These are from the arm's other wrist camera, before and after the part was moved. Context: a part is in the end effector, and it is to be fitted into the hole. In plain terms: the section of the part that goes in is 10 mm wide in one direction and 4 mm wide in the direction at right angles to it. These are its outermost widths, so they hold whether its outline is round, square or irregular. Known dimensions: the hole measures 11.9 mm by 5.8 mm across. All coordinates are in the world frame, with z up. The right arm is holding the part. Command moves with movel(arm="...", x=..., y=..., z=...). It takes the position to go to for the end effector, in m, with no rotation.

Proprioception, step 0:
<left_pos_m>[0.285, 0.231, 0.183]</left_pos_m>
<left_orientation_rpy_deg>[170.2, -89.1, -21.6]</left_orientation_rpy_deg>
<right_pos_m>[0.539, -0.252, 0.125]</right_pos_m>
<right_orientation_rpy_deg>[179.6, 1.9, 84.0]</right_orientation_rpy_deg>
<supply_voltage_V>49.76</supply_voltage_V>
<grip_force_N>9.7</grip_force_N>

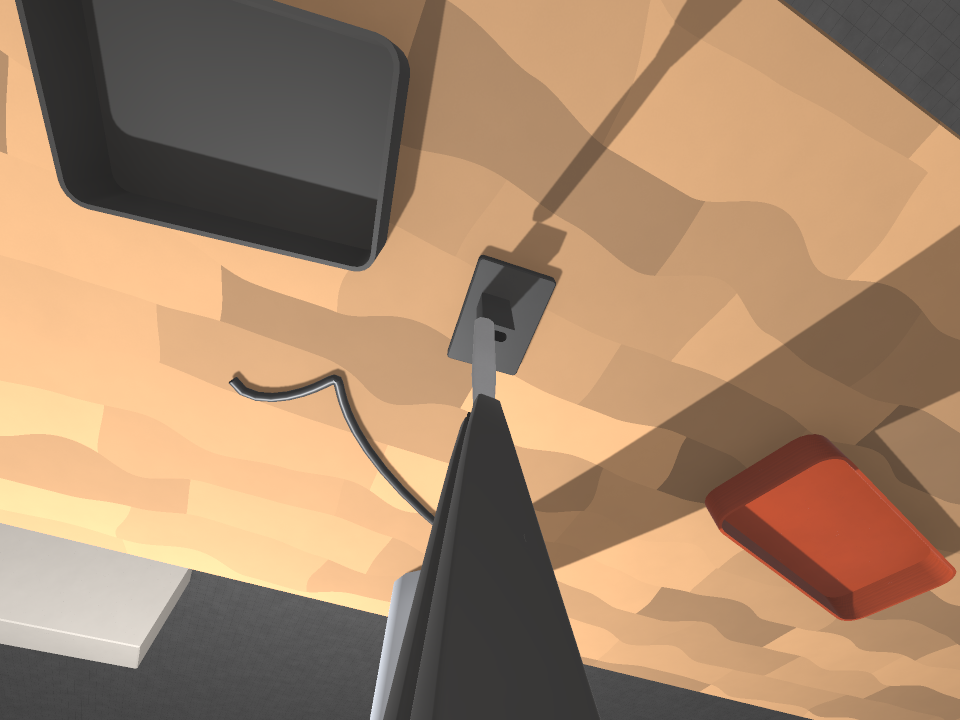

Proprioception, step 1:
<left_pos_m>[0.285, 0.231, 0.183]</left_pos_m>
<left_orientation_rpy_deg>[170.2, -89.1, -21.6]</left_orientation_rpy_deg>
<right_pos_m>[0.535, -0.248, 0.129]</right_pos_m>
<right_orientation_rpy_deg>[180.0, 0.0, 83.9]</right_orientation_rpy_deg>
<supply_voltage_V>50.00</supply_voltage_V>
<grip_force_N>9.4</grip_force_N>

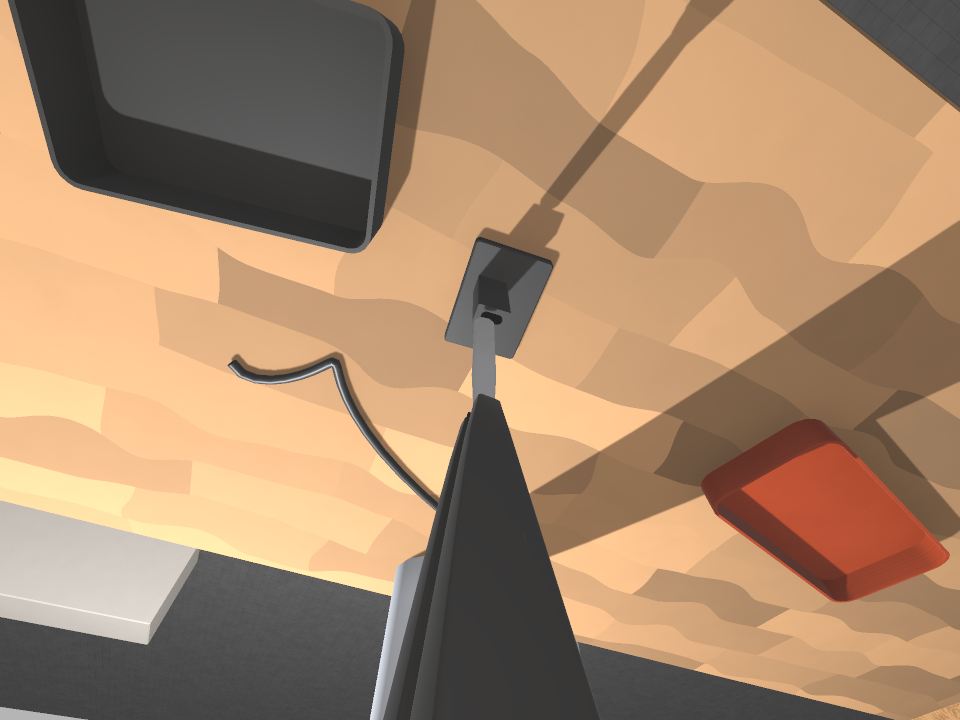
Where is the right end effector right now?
[0.535, -0.248, 0.129]
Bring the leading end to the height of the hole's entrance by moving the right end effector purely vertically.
movel(arm="right", x=0.535, y=-0.248, z=0.124)
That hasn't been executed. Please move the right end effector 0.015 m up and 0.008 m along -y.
movel(arm="right", x=0.535, y=-0.256, z=0.144)
